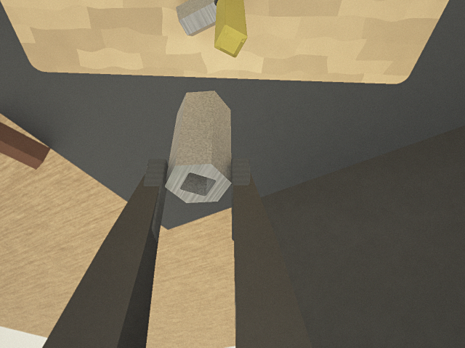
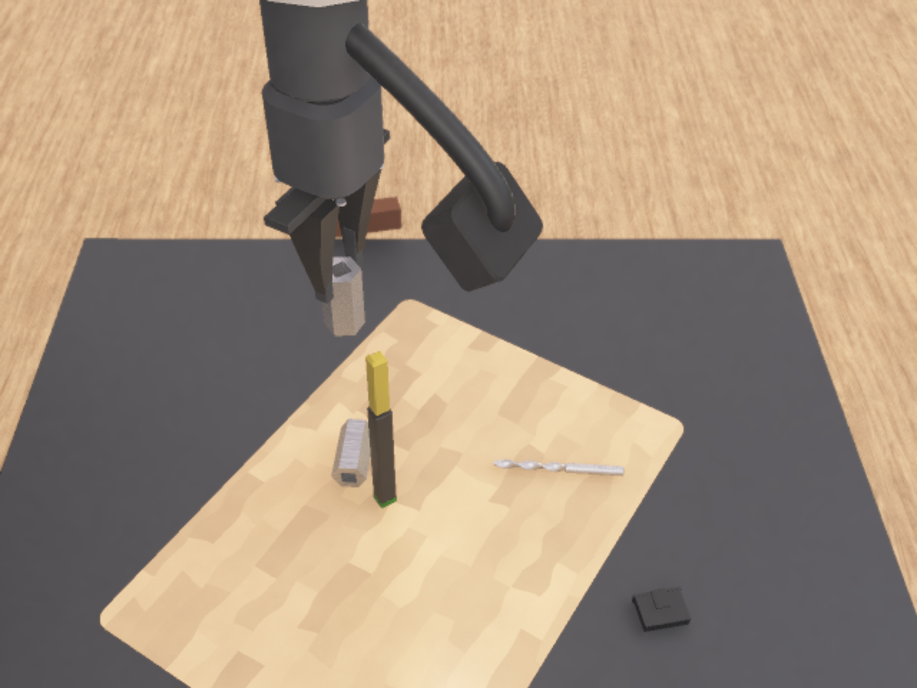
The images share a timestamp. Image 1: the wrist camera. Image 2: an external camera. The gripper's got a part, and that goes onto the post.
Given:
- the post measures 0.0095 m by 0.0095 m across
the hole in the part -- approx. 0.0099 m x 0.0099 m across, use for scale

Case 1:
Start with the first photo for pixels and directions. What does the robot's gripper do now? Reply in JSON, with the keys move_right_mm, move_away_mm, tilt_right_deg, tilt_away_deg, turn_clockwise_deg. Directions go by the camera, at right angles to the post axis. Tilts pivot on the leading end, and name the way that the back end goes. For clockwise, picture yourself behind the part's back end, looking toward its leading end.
{"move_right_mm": 9.5, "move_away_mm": -29.7, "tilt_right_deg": 0, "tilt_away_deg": 0, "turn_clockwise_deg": 2}
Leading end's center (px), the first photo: [203, 111]
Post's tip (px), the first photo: [230, 44]
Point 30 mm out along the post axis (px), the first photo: [231, 90]
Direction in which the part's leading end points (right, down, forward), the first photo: [-0.01, -0.75, 0.66]
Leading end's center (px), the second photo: [344, 323]
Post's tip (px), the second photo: [376, 356]
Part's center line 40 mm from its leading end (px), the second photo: [339, 271]
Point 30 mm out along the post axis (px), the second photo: [373, 318]
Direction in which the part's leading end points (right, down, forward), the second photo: [-0.02, 0.69, 0.72]
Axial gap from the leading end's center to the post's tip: 1.3 mm
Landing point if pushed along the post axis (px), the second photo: [344, 325]
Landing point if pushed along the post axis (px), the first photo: [204, 109]
